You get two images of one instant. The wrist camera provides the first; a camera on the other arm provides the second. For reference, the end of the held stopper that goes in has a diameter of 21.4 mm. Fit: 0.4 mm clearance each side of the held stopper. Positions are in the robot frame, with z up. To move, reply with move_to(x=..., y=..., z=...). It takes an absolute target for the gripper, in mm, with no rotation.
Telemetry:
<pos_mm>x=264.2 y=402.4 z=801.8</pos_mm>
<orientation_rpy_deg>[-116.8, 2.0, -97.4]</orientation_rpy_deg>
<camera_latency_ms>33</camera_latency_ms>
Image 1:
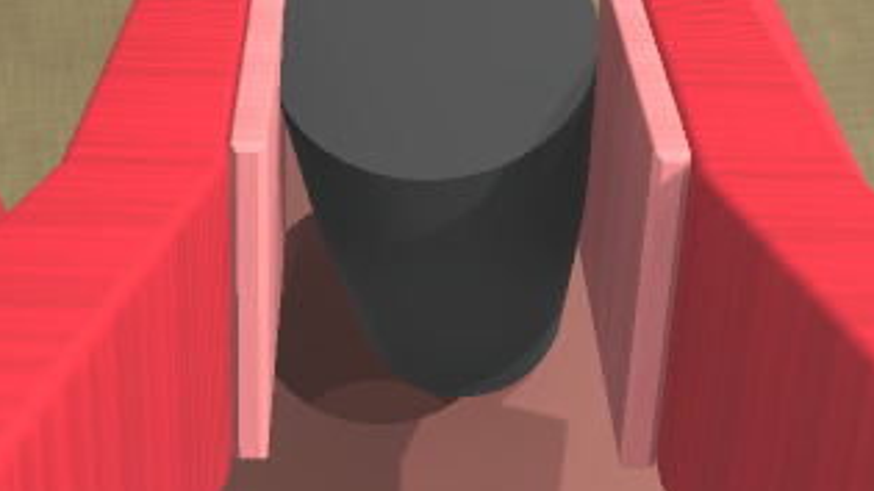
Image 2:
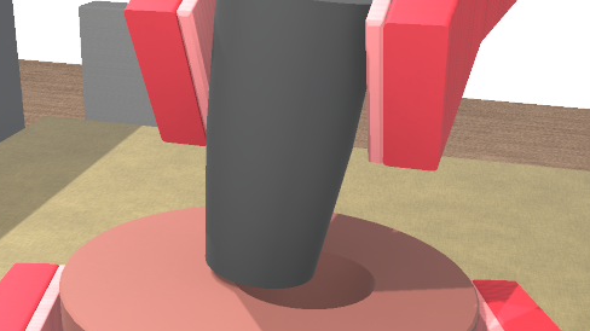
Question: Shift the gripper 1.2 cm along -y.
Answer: move_to(x=264.2, y=390.4, z=801.8)
